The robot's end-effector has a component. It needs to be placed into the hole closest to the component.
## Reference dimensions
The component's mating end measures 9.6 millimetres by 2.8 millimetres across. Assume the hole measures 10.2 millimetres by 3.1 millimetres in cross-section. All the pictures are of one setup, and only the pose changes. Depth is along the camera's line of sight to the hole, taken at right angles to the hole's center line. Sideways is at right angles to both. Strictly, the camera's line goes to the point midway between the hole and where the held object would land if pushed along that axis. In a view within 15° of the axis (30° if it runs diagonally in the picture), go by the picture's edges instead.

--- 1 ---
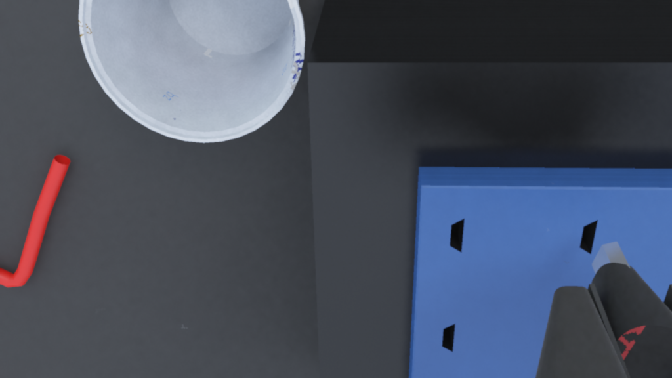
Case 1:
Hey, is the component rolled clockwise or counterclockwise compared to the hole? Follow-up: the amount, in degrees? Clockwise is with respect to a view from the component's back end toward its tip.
13° clockwise
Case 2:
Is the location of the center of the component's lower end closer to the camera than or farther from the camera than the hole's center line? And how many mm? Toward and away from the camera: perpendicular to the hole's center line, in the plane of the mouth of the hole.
1.5 mm closer
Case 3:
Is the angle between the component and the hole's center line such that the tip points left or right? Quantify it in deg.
2° right
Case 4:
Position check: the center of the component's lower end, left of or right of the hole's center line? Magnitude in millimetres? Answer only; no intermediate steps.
1.0 mm right
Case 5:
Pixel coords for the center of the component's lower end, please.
(602, 255)

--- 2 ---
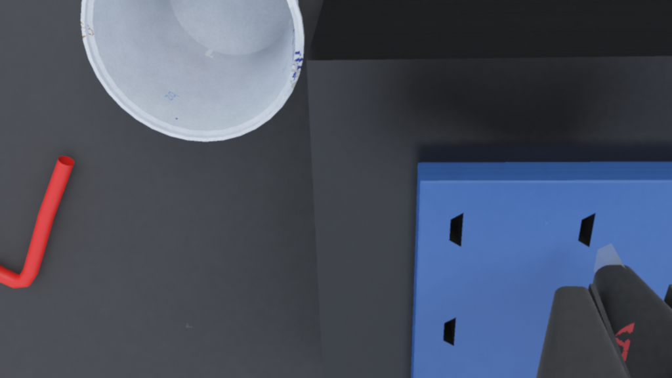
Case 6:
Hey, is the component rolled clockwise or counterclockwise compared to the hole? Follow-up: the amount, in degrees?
0°
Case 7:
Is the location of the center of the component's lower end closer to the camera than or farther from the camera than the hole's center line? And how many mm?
0.0 mm
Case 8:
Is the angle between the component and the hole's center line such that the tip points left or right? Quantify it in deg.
0°
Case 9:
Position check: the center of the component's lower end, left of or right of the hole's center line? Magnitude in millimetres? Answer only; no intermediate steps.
0.0 mm
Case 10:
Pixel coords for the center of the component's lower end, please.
(601, 259)

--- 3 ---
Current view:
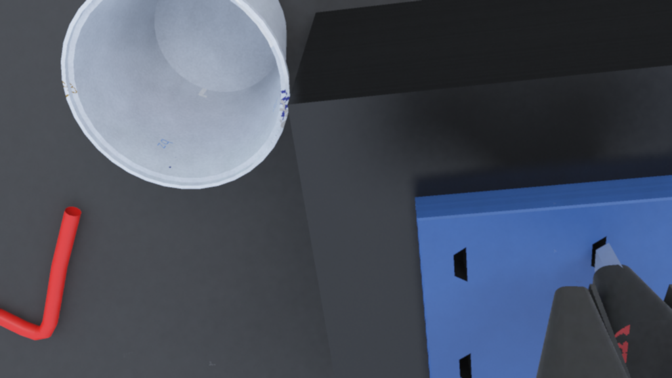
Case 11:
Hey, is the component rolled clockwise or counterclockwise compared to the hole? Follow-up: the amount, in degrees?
0°
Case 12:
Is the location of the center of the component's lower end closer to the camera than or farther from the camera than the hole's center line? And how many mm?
0.0 mm
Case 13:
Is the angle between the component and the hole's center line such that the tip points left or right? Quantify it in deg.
0°
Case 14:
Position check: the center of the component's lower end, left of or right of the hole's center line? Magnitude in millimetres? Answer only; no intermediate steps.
0.0 mm
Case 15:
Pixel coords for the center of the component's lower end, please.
(601, 259)

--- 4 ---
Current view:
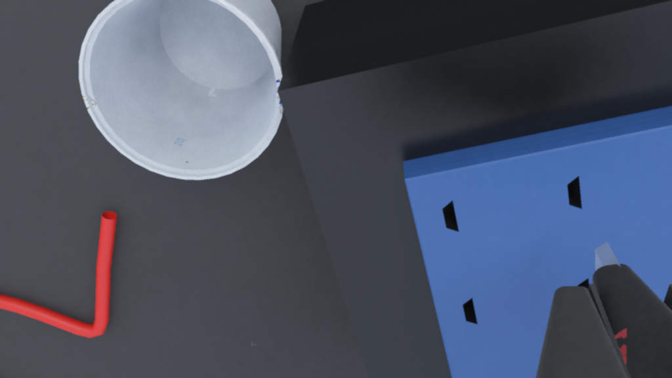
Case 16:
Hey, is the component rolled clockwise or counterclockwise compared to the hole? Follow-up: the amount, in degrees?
3° clockwise
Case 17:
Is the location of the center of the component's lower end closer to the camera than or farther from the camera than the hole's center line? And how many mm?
4.6 mm farther
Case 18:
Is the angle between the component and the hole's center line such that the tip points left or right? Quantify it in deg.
0°
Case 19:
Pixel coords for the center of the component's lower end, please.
(601, 258)

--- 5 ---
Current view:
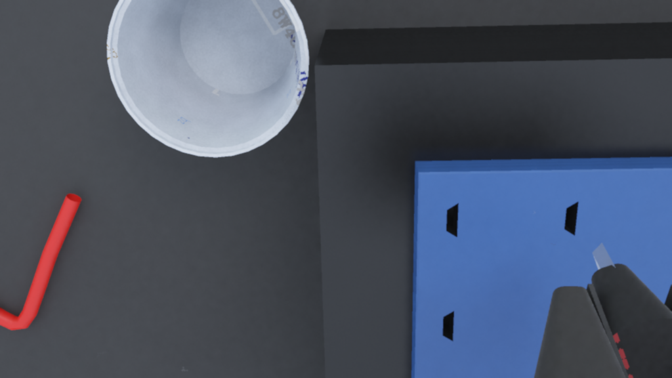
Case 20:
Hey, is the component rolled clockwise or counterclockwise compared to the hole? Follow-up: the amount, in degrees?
24° counterclockwise
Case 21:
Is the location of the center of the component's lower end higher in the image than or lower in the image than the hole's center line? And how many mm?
1.0 mm higher
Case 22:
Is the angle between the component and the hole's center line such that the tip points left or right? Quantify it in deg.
2° right
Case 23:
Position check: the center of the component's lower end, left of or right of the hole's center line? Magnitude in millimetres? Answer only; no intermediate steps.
1.6 mm left
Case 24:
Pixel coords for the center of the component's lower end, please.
(601, 259)

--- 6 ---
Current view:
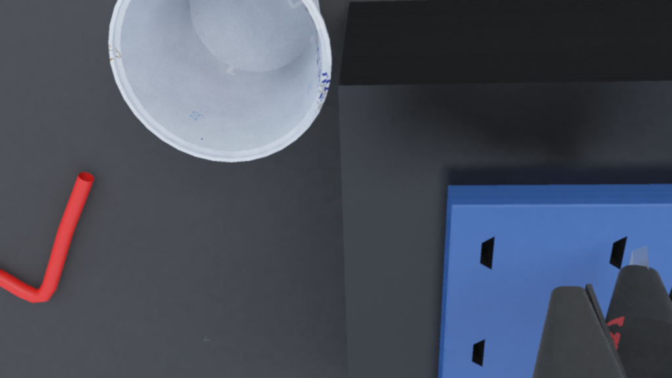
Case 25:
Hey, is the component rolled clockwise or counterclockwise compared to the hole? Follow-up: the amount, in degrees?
0°
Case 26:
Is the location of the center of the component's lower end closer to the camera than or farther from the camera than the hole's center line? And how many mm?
4.4 mm closer
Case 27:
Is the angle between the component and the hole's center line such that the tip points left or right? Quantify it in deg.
14° right
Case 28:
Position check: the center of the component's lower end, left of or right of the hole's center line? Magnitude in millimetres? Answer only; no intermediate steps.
2.8 mm right
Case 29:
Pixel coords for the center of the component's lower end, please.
(636, 261)

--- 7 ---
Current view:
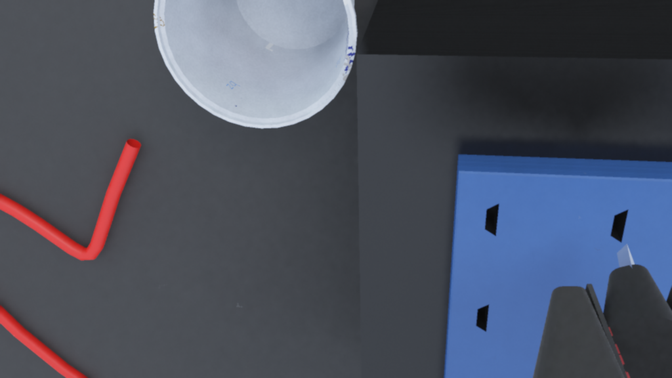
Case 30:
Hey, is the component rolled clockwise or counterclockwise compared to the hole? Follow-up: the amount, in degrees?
26° counterclockwise
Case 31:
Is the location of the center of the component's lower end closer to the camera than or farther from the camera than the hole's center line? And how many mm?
3.4 mm closer
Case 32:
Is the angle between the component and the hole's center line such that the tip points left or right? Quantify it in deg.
6° right
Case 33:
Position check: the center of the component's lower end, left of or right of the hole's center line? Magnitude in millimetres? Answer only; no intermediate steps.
1.3 mm left
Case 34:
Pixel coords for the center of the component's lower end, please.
(626, 261)

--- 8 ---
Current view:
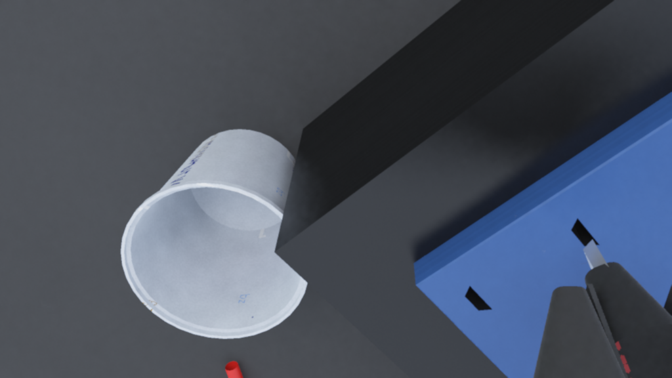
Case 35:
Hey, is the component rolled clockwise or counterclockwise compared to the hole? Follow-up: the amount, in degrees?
14° clockwise
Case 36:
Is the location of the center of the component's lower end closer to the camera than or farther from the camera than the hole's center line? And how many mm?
1.9 mm closer
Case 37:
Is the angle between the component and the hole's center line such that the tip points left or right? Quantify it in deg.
2° left
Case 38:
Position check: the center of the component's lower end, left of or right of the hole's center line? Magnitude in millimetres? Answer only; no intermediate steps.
0.3 mm left
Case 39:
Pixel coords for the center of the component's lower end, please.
(592, 255)
